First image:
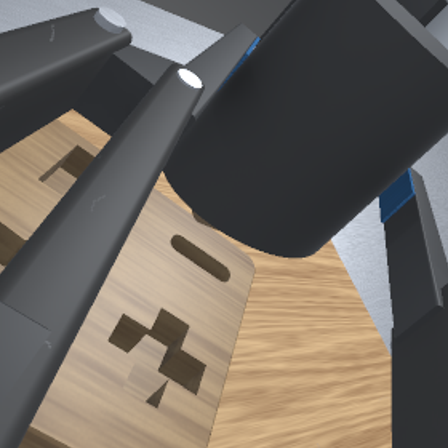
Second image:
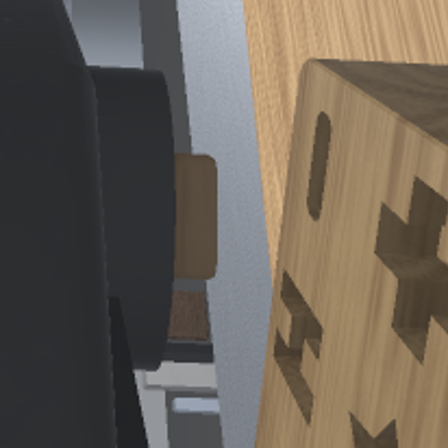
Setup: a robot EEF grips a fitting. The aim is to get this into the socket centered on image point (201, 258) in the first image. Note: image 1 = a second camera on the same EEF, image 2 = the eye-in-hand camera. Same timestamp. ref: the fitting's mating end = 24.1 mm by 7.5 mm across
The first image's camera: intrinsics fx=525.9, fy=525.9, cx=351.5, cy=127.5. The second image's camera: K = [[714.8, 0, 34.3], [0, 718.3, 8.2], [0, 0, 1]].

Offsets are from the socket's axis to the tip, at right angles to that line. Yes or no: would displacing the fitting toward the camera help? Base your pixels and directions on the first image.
No

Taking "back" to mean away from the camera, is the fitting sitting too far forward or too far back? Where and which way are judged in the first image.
too far forward

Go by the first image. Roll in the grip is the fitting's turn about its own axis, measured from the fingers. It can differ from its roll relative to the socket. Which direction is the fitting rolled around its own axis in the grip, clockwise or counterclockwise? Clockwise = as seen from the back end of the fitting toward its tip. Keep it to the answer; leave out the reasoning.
counterclockwise

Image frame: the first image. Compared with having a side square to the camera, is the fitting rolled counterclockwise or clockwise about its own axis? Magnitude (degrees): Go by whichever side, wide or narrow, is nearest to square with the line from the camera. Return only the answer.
34.8 degrees counterclockwise

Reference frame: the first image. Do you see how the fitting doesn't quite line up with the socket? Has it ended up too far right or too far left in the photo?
It's ended up too far left.

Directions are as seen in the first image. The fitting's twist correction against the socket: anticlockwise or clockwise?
The twist correction is clockwise.

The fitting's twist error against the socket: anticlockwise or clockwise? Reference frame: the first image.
The twist error is anticlockwise.

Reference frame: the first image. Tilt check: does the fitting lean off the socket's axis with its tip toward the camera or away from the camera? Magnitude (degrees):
0.3 degrees away
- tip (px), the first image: (225, 224)
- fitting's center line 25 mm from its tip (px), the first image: (278, 170)
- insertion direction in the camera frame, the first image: [-0.67, 0.68, 0.29]
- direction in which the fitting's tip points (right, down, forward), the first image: [-0.68, 0.67, 0.30]
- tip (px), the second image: (212, 216)
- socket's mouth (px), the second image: (318, 166)
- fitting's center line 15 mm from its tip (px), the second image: (137, 212)
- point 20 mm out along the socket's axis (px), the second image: (228, 162)
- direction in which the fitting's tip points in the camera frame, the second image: [1.00, 0.06, 0.02]
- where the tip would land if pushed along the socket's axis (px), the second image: (343, 222)
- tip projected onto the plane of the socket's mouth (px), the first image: (174, 277)
